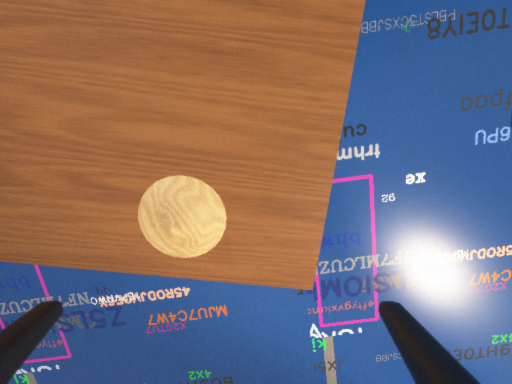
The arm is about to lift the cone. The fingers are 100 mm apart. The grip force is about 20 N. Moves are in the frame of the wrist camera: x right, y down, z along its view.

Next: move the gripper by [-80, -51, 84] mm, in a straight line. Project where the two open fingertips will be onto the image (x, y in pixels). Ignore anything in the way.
[9, 166] and [184, 167]

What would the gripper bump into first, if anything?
Nothing

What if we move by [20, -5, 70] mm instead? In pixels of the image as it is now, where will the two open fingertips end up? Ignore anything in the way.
[178, 251] and [366, 252]

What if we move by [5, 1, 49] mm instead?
[135, 272] and [349, 273]
